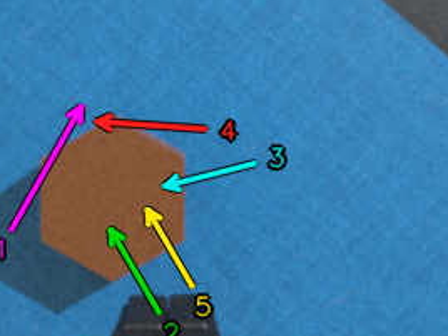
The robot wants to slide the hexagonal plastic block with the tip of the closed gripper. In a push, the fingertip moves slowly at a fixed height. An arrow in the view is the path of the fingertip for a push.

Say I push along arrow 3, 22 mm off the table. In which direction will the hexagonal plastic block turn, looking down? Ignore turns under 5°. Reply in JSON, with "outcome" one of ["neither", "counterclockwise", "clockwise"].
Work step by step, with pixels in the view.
The push goes from [254, 163] to [165, 186].
In the view, it goes mostly left.
The center of mass is at [116, 195].
The push's line passes through the center of mass.
Pushing left, through the center of mass, slides it with almost no turn.
Answer: {"outcome": "neither"}
